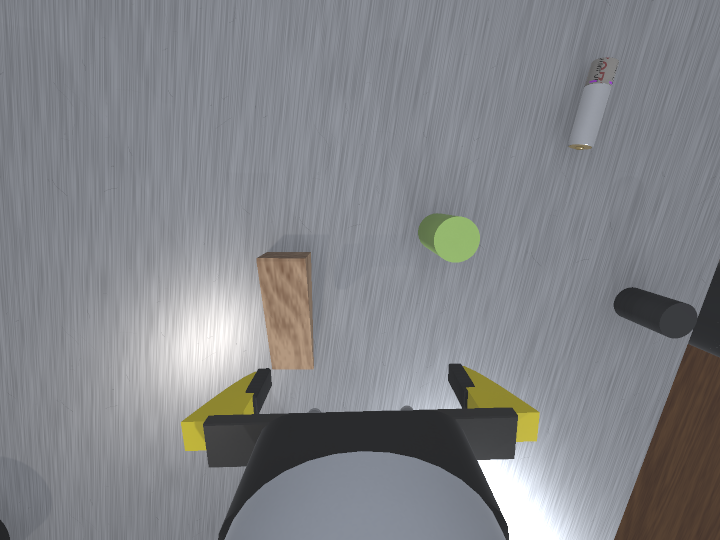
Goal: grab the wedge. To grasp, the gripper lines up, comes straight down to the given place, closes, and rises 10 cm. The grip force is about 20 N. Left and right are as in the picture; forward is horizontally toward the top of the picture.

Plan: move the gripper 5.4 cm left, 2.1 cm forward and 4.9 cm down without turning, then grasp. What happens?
The fingers miss it, and close on air.

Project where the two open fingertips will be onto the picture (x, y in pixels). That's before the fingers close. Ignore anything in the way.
[206, 308] and [347, 305]

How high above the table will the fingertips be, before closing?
2.2 cm

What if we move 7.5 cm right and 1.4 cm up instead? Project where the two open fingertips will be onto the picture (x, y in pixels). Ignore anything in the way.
[420, 391] and [610, 386]

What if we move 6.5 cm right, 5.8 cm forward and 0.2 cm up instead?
[398, 268] and [589, 264]

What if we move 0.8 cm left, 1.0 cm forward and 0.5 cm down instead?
[258, 355] and [432, 350]

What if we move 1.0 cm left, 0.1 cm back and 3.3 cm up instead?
[229, 418] and [446, 412]

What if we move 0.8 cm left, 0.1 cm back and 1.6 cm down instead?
[265, 364] and [426, 359]

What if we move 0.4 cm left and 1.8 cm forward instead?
[262, 345] and [442, 340]

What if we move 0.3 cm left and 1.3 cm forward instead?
[265, 354] and [444, 349]

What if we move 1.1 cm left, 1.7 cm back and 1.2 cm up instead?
[245, 420] and [430, 415]
